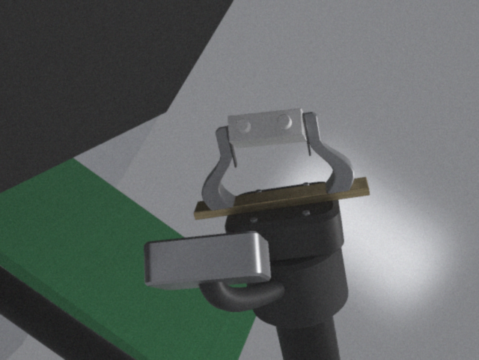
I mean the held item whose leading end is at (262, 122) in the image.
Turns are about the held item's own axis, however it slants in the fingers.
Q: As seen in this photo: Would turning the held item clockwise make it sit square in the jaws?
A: no

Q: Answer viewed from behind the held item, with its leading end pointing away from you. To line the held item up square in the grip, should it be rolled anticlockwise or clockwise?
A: clockwise

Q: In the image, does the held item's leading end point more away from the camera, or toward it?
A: toward

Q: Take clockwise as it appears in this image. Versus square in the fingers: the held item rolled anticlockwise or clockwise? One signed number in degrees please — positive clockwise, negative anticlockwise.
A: 4.0
